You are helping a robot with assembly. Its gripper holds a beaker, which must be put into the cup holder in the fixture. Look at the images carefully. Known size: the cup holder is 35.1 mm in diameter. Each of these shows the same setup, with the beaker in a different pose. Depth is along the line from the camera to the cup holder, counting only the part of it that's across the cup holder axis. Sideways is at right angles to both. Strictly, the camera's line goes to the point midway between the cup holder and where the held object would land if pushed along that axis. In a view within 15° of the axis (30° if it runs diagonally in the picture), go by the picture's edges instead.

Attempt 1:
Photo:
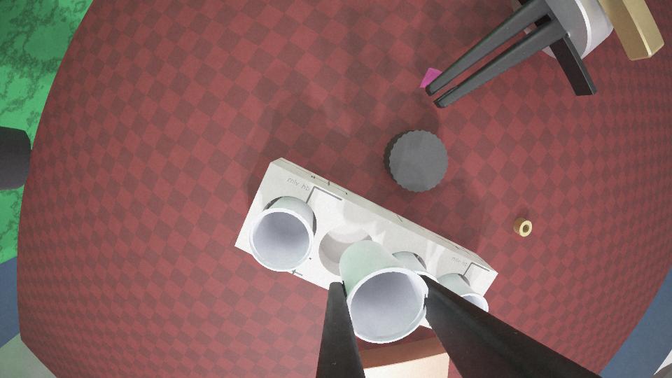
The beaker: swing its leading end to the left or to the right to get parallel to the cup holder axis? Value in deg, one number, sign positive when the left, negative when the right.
-6

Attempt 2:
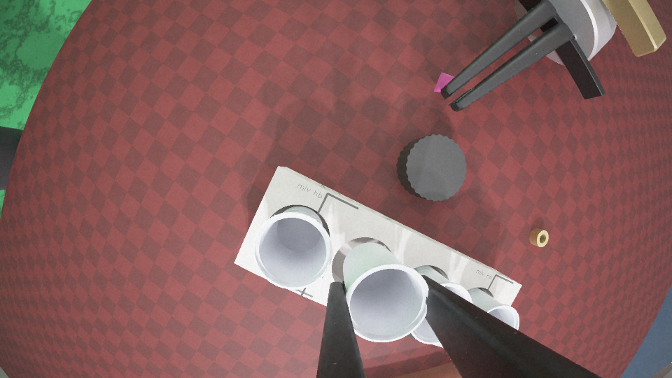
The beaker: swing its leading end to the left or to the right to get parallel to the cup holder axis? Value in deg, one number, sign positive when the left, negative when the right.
0

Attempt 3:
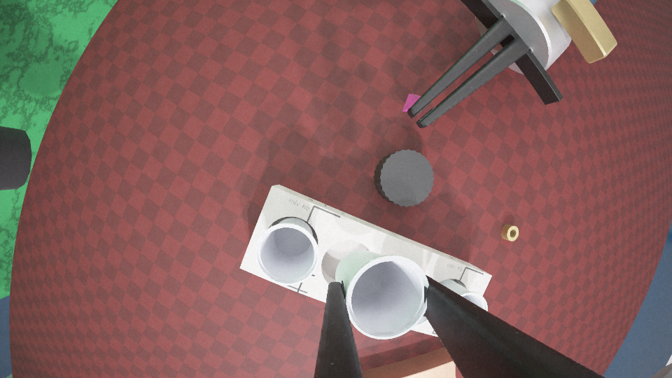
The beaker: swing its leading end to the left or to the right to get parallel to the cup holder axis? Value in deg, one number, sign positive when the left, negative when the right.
-7

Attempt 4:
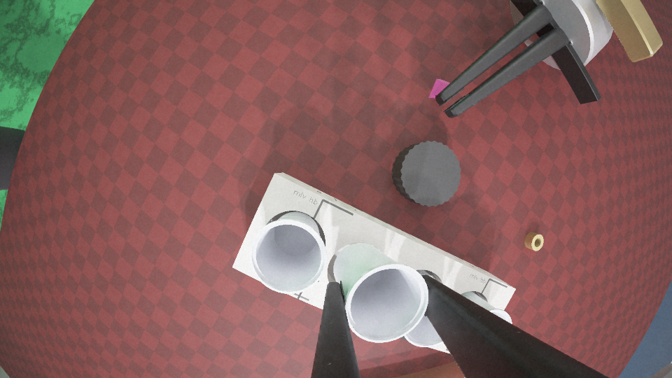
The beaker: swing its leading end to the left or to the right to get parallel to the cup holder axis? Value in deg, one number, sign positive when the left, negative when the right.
-6

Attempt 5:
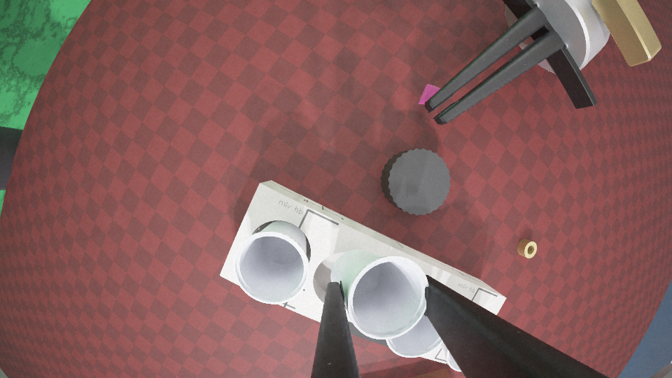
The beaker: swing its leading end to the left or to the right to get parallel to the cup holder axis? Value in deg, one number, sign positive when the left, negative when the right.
-11
